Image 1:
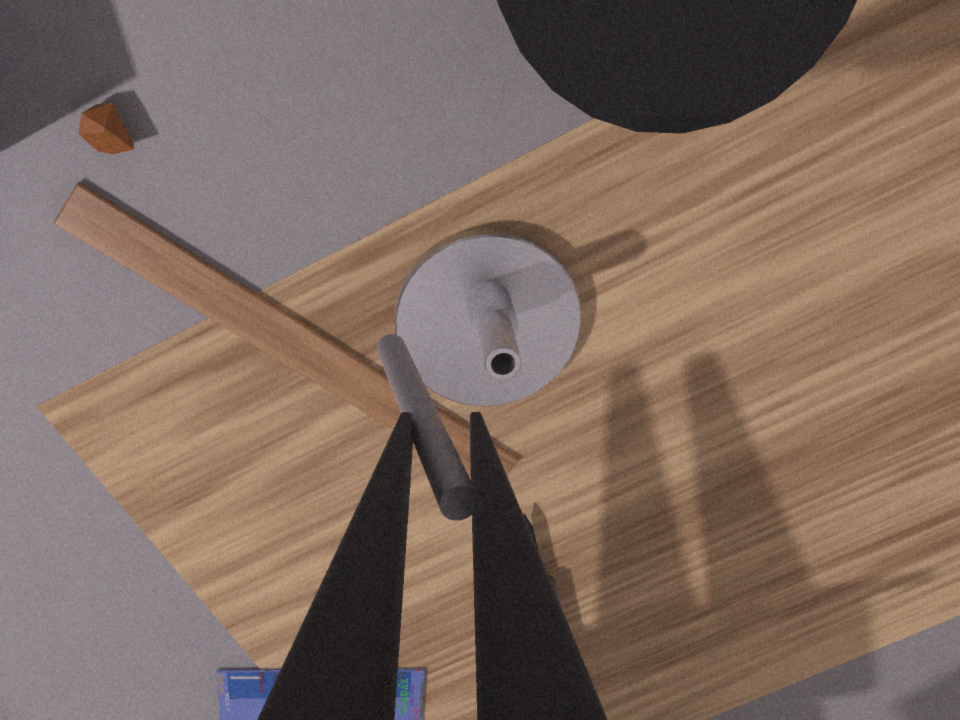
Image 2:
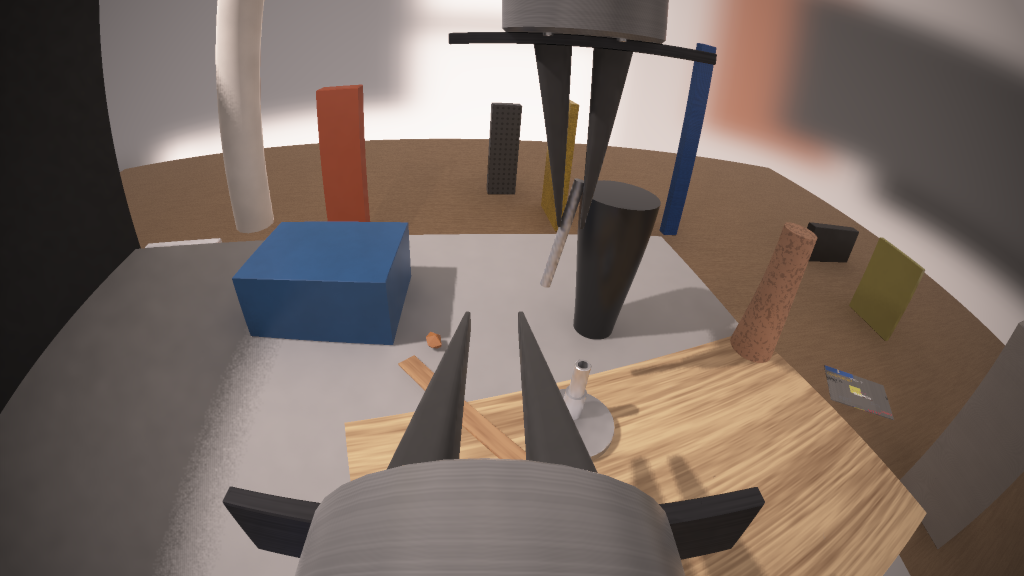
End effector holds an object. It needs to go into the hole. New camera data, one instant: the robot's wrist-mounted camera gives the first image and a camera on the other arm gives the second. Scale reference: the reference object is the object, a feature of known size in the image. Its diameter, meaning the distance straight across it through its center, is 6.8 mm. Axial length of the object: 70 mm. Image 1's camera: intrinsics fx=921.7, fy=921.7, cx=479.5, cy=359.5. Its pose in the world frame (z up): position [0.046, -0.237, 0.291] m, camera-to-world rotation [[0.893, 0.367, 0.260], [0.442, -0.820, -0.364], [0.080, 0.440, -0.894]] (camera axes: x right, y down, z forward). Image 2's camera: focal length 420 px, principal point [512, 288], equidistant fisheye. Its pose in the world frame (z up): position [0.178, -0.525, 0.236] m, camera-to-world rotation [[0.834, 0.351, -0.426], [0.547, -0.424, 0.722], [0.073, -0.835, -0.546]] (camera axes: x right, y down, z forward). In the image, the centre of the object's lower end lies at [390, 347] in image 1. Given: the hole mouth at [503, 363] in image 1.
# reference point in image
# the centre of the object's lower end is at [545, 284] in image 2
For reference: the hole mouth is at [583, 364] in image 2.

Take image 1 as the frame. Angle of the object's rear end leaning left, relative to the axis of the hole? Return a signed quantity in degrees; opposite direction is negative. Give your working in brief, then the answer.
Tip at [390, 347]
50 mm back along its center line: [434, 446]
If it were straight, that would be at [388, 462]
The difference has a component of 47.2 px right
At about 5.39 px/mm, that's 47.2 / 5.39 = 8.8 mm
Its rear end leans asin(8.8 / 50) = 10° that way, so its tip points left
Answer: -10
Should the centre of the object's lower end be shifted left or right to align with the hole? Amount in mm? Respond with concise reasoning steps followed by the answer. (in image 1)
Tip at [390, 347], hole at [503, 363]
Gap along the axis ≈ 40.2 mm
Pushed straight in, it lands at [391, 284]
Its miss has a component of 100.8 px left
Scale that way ≈ 3.56 px/mm
Offset = 100.8 / 3.56 = 28.3 mm
Answer: right, 28.3 mm
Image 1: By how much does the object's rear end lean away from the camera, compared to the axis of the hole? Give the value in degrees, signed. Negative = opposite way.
-2
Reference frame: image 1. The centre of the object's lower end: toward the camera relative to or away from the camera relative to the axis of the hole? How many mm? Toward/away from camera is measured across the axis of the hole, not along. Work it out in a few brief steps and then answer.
Image 1: tip at [390, 347], hole at [503, 363]
Image 2: tip at [545, 284], hole at [583, 364]
Let g be the gap along the axis, d the offset away from image 1's camera, and s the offset to the right in image 1
s ≈ -28.3 mm
In image 1 it looks -9.7 mm out along the axis: 0.46 g + 0.88 d + 0.1 s = -9.7
In image 2 it looks 43.1 mm out along the axis: 0.74 g - 0.64 d + 0.18 s = 43.1
Solving: g = 40.2 mm, d = -28.8 mm
Answer: toward, 28.8 mm
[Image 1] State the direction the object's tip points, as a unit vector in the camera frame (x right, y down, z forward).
[-0.25, -0.38, 0.89]
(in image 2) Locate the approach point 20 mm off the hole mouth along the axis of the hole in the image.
[589, 341]
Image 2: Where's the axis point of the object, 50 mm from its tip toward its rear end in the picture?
[569, 212]
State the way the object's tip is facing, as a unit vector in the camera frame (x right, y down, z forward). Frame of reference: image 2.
[-0.25, 0.83, 0.51]
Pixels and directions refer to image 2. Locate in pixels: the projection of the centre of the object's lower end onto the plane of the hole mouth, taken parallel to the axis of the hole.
[538, 334]
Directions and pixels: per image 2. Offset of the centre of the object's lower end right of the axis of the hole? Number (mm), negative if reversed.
-33.1
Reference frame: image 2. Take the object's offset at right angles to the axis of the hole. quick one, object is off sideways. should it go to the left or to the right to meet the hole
to the right
